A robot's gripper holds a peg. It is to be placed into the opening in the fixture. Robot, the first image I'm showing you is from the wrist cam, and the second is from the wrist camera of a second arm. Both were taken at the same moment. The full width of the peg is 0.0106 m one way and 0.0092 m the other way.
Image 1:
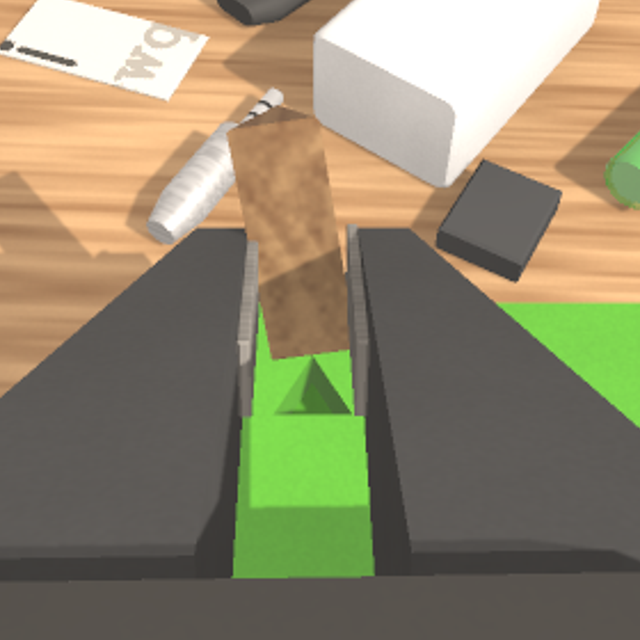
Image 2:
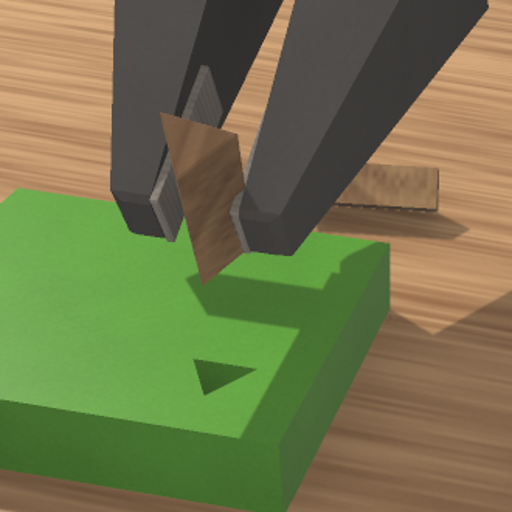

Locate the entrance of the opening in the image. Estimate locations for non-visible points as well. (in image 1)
(312, 394)
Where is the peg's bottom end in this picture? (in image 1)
(315, 344)
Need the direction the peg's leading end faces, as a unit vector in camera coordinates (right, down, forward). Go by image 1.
[0.15, 0.92, 0.36]
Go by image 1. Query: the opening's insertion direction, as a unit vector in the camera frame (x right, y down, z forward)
[-0.03, 0.61, 0.79]
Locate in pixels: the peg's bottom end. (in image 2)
(214, 252)
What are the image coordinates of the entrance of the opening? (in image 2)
(218, 374)
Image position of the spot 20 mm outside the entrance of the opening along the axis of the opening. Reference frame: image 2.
(206, 264)
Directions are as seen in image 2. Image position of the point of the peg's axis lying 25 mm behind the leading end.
(195, 160)
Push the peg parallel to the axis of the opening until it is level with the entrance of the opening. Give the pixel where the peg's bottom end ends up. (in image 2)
(225, 361)
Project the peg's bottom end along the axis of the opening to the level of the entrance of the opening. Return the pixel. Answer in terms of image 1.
(314, 419)
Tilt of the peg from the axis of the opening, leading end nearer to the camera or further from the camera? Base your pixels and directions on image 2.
further
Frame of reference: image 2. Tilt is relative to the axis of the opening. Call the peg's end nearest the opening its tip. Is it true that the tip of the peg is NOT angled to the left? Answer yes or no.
yes
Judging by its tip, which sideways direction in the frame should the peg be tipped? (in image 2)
Left
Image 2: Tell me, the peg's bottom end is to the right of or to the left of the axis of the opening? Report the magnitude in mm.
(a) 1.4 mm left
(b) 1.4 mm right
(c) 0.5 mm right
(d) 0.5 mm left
b
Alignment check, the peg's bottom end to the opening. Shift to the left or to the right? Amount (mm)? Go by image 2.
left, 1.4 mm
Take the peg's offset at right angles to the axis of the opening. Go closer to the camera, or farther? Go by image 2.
Closer.
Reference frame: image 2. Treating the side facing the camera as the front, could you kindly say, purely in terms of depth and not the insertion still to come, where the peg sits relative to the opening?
Behind it
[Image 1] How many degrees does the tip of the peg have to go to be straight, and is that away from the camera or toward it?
31°, away from the camera
